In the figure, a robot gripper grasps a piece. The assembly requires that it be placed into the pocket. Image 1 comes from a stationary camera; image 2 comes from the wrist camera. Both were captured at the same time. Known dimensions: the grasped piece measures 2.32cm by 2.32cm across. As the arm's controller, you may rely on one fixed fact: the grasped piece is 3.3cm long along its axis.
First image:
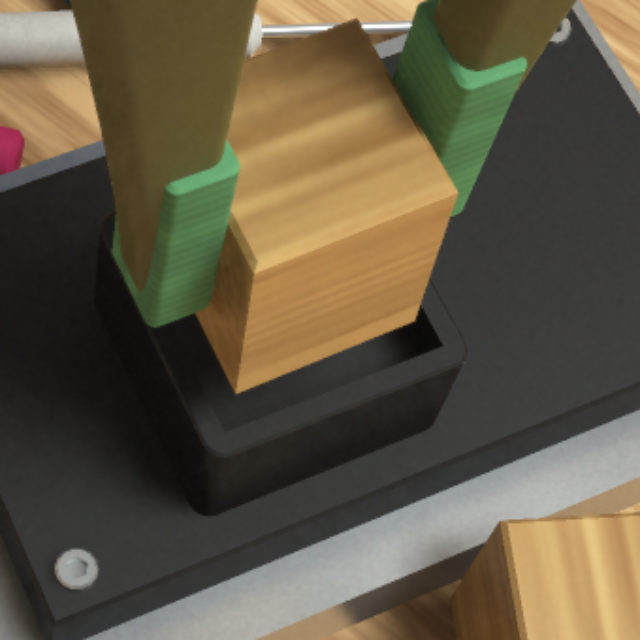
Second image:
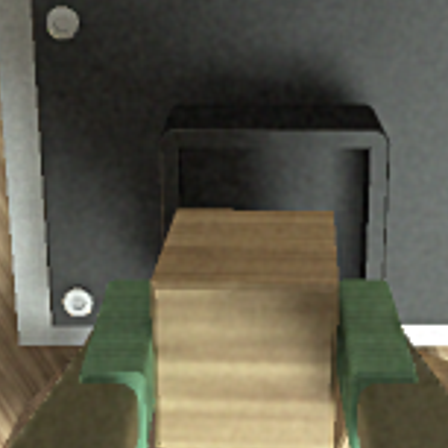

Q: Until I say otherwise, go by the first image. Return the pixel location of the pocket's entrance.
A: [282, 286]
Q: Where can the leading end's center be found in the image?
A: [282, 277]
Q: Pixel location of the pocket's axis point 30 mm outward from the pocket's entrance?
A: [315, 164]
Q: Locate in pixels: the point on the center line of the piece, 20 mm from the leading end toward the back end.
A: [296, 198]
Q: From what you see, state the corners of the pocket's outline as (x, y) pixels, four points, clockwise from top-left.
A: [124, 228], [335, 152], [443, 345], [224, 432]
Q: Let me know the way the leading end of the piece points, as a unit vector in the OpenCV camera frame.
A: [-0.02, 0.43, 0.90]
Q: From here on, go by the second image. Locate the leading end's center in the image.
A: [255, 282]
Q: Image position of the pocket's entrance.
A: [273, 240]
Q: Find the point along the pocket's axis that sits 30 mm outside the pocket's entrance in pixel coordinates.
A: [278, 307]
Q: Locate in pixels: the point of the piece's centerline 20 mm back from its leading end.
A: [248, 332]
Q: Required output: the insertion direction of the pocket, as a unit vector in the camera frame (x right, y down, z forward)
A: [0.01, -0.36, 0.93]
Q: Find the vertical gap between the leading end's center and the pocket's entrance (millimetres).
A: 10.7
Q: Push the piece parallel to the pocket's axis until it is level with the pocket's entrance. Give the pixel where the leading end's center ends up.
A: [254, 259]
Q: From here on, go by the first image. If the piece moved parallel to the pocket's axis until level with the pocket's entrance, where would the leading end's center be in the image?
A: [271, 317]
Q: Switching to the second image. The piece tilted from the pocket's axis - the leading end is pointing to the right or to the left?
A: right
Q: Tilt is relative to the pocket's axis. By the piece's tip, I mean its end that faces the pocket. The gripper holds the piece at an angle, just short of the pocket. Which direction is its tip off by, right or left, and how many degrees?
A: Right, 3 degrees
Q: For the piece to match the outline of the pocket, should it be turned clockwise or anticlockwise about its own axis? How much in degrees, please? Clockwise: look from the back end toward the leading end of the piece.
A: 0 degrees
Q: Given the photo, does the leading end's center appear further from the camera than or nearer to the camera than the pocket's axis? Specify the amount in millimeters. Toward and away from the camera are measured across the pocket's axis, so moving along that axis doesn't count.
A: 3.2 mm further
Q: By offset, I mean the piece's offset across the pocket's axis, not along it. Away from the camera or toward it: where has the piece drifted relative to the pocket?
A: Away from it
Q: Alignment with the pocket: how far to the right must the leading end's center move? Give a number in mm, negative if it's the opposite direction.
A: 3.2
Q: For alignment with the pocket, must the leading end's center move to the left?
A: no
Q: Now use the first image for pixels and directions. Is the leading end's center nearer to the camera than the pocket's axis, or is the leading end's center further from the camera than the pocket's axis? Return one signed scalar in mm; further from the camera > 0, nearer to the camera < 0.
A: -4.5
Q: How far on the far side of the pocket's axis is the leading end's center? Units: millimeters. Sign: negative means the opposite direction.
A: -4.5
